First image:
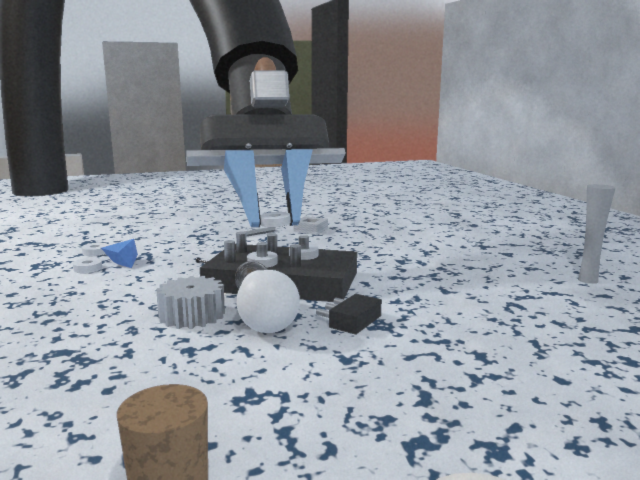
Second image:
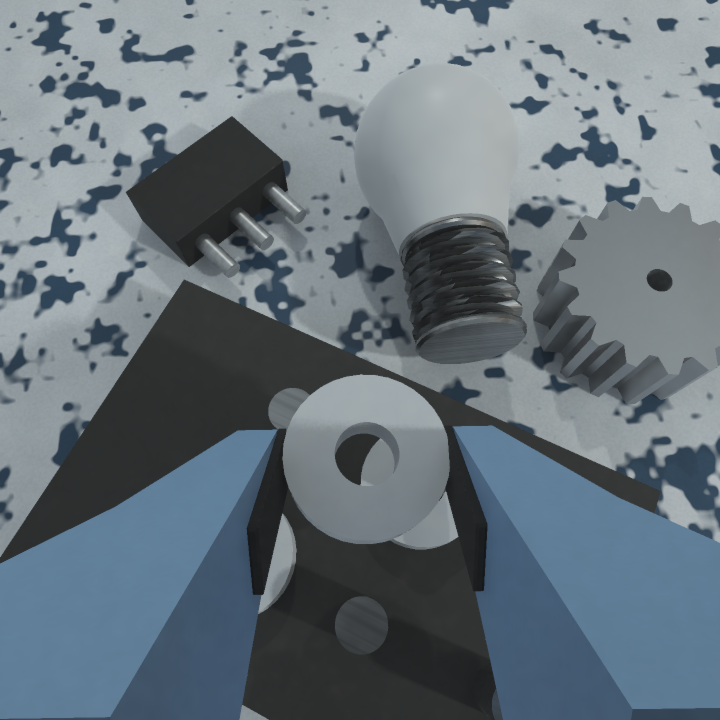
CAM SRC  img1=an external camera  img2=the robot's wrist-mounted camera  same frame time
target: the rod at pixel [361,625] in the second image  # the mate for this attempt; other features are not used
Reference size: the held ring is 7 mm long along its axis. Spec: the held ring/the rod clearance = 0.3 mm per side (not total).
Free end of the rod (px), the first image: x=272, y=234
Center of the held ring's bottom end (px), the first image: x=275, y=223
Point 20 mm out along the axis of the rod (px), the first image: x=271, y=211
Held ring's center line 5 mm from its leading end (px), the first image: x=275, y=217
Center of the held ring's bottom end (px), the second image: x=364, y=462
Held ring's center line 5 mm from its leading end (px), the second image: x=366, y=456
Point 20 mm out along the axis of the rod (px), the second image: x=362, y=633
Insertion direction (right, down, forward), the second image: [0.00, 0.35, 0.94]
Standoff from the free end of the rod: 16 mm
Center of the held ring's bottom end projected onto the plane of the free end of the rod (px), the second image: x=363, y=480
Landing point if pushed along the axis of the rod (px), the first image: x=275, y=242

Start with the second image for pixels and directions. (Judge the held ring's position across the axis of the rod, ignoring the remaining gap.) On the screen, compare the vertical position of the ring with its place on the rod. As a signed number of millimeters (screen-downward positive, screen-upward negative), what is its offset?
-24 mm

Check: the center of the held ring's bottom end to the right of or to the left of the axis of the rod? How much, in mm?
0 mm

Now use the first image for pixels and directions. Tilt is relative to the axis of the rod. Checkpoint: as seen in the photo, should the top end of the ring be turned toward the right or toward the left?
right
